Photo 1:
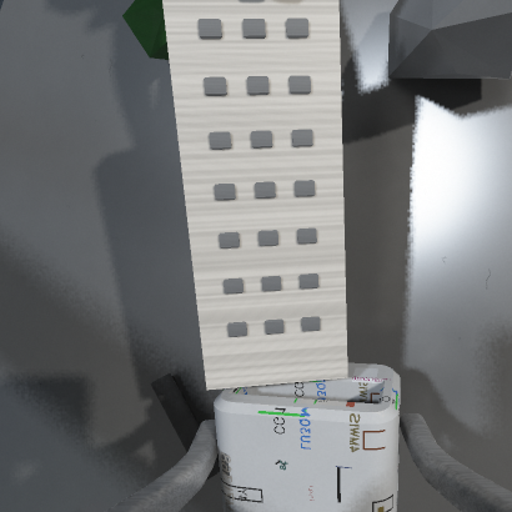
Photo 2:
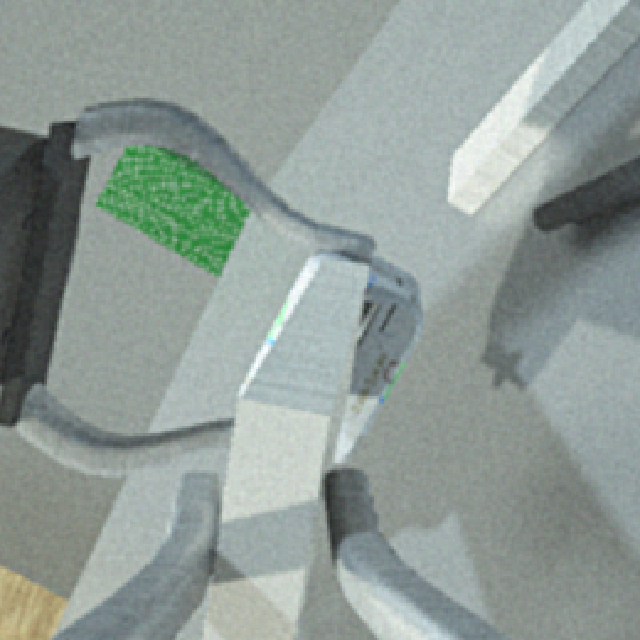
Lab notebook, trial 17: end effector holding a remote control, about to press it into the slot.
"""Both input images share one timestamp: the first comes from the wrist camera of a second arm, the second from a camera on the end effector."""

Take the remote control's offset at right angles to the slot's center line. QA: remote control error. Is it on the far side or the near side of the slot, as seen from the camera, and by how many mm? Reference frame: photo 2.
Near side, 9.0 mm
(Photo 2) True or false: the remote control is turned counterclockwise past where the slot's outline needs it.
True
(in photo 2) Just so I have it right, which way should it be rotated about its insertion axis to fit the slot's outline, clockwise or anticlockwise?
Clockwise
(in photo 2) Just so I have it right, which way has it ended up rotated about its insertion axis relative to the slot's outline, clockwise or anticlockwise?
Anticlockwise
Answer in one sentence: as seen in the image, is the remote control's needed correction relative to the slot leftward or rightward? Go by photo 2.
Its needed correction is leftward.
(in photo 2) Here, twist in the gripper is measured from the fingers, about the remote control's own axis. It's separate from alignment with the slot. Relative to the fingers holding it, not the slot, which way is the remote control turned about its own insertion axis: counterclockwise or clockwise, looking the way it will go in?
Clockwise
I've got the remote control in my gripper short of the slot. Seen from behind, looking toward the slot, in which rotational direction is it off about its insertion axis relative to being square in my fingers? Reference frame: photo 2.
Clockwise
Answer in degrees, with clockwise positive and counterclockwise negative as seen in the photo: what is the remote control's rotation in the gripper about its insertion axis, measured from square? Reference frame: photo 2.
+9°
